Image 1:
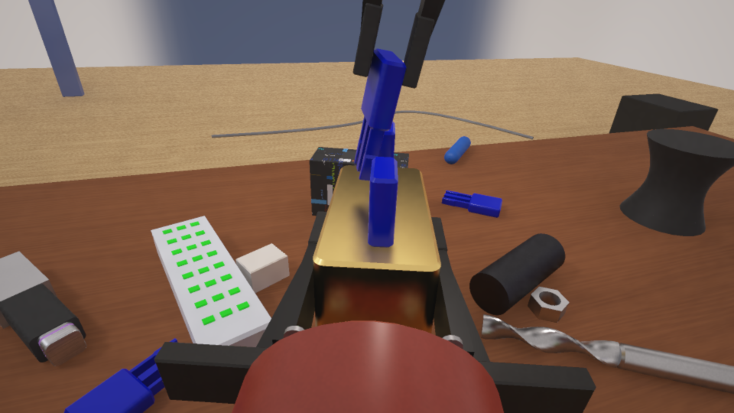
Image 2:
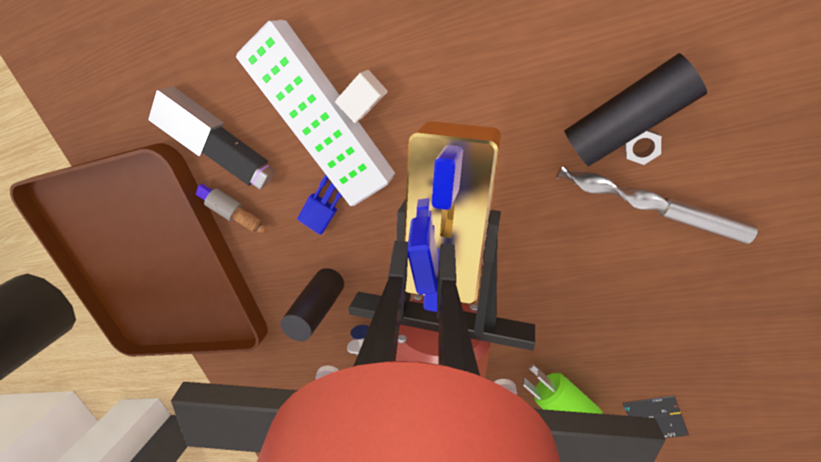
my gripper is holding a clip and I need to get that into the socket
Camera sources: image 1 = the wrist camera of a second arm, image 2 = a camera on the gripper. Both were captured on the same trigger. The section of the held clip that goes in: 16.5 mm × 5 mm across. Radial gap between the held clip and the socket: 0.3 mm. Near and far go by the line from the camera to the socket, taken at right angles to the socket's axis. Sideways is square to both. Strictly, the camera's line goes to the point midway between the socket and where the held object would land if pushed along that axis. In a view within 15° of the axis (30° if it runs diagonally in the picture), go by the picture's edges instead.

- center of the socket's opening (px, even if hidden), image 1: (382, 200)
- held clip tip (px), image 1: (362, 171)
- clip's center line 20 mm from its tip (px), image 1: (374, 122)
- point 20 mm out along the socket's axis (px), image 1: (384, 150)
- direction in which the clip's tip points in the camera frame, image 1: [-0.21, 0.83, 0.51]
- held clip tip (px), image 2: (426, 213)
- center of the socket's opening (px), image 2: (447, 220)
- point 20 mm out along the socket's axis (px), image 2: (439, 239)
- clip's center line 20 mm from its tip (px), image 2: (424, 237)
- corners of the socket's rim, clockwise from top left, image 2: (442, 202), (455, 204), (451, 238), (439, 236)
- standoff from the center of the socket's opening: 9.3 mm
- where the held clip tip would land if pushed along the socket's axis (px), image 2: (430, 206)
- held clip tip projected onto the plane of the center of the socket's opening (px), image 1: (362, 192)
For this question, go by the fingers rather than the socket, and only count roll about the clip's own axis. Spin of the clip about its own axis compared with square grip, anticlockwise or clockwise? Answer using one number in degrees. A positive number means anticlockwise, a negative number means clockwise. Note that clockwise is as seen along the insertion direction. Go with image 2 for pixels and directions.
13
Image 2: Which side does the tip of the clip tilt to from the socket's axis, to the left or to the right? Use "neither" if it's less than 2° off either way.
left
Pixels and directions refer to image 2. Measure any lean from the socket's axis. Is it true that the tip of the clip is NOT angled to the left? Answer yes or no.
no
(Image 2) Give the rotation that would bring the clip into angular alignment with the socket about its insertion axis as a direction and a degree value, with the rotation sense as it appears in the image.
clockwise 13 deg
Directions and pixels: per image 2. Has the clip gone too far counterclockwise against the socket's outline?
Yes
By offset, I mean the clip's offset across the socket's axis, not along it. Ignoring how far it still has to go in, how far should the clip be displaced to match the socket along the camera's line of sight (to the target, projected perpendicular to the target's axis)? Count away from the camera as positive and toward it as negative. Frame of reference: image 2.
+2.9 mm
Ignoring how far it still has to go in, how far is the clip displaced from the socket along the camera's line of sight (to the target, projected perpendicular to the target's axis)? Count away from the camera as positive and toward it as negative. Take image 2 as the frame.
-2.9 mm
